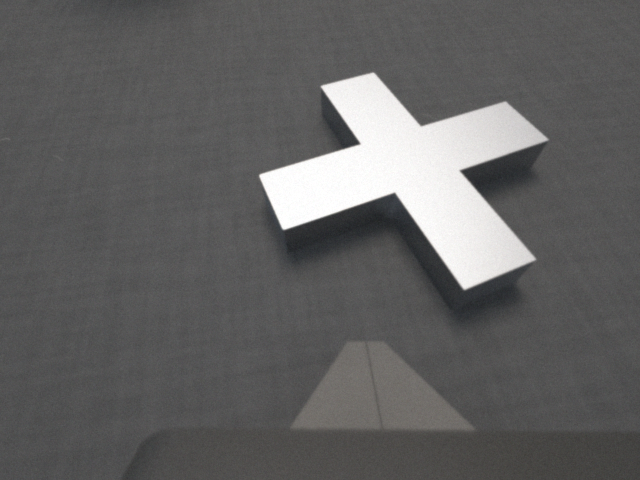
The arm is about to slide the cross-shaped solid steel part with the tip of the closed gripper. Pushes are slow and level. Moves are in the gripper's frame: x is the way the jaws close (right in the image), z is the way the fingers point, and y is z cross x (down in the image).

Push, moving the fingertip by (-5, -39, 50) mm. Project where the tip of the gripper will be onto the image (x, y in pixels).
(338, 176)

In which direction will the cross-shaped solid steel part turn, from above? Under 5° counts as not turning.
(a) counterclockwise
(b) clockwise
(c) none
b
